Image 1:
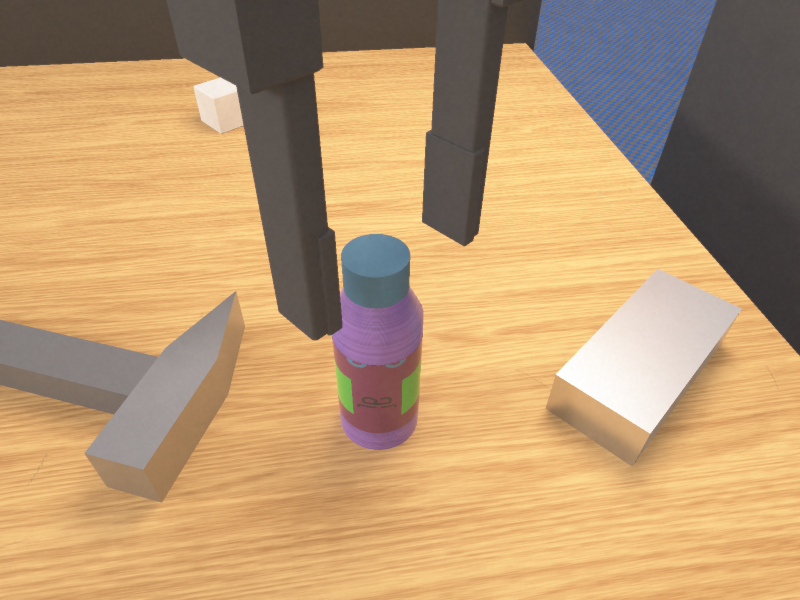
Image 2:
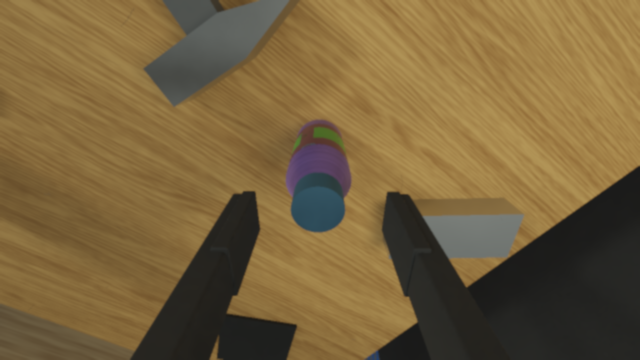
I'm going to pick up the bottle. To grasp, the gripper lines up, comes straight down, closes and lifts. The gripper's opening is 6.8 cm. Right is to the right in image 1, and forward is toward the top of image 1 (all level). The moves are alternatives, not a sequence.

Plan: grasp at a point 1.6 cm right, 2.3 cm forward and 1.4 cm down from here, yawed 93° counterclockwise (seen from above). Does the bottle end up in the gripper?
No

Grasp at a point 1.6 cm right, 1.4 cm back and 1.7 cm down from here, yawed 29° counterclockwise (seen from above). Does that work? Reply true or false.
false

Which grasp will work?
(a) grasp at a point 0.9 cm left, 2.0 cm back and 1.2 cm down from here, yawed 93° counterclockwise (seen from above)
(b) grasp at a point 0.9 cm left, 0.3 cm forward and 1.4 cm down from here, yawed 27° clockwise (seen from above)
(b)

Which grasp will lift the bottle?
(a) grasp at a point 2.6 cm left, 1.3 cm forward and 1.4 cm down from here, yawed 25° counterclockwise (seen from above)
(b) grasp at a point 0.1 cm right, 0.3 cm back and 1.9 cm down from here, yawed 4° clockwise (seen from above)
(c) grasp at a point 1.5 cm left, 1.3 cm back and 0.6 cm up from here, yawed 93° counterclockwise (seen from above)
(b)

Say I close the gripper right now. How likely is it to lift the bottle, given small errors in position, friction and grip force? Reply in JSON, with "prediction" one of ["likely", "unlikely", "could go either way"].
{"prediction": "likely"}

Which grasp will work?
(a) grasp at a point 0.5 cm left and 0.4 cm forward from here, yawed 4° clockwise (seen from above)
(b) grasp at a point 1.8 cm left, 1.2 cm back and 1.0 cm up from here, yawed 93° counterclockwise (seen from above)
(a)

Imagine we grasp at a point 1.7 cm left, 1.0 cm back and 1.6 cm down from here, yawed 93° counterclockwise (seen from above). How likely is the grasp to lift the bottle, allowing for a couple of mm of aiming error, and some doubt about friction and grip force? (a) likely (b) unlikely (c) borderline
c

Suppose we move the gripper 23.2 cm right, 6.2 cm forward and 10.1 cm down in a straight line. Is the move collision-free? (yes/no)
no

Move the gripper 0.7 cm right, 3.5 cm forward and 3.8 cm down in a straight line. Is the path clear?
No
